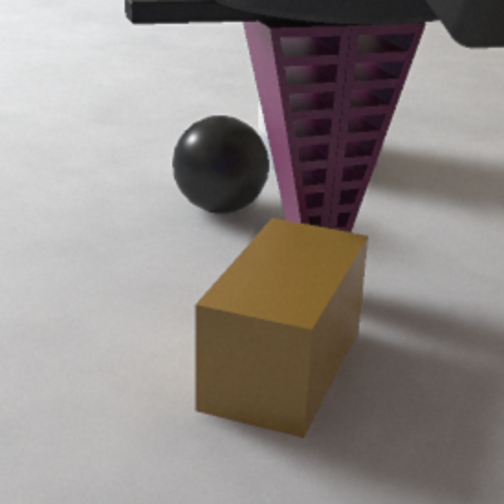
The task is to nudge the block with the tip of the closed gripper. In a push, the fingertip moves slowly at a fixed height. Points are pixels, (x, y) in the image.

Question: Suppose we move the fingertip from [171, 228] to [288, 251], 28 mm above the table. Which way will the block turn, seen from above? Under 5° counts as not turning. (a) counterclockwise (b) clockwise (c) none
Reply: b

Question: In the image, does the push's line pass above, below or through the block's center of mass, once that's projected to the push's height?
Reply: Above it

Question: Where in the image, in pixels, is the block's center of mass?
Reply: [286, 318]

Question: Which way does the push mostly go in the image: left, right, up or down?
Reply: right
